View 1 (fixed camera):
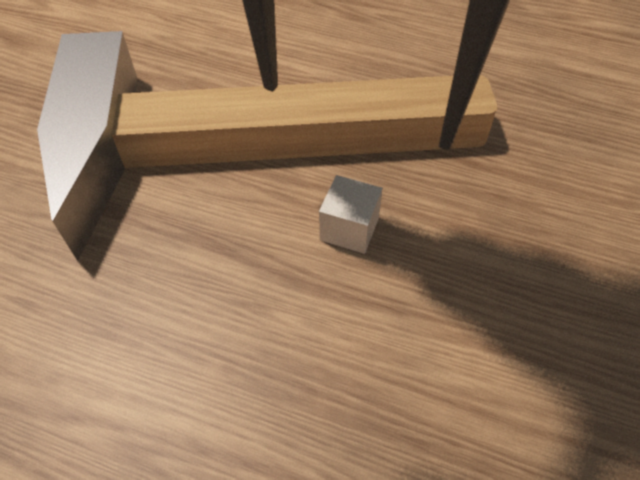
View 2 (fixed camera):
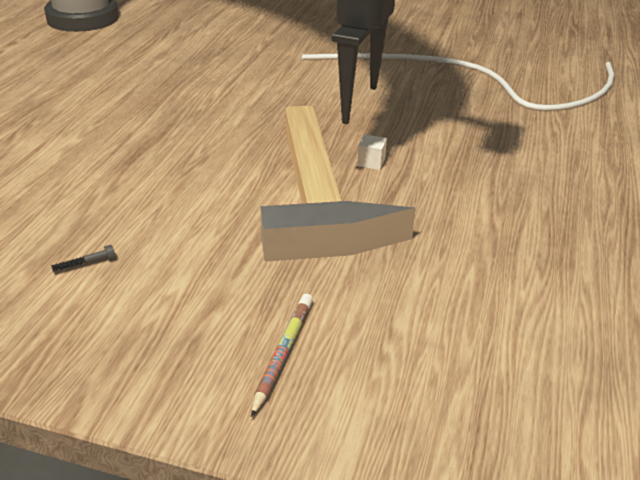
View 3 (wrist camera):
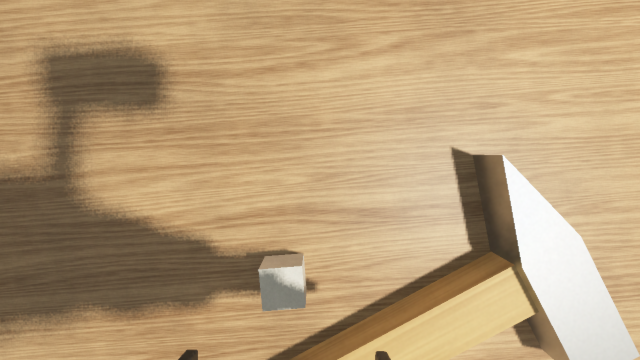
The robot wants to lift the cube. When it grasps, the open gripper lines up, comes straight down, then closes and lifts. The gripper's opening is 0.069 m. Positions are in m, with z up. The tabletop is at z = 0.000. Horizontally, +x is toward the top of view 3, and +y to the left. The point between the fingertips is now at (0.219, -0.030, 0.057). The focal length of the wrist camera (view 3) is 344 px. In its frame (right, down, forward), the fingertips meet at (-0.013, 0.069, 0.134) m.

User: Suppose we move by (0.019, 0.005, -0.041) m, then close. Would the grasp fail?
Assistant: No

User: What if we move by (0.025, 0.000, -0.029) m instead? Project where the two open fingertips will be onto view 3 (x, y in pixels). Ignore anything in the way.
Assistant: (218, 267) and (365, 269)

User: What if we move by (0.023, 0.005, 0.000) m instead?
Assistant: (184, 298) and (364, 300)

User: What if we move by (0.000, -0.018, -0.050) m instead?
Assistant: (263, 299) and (392, 301)
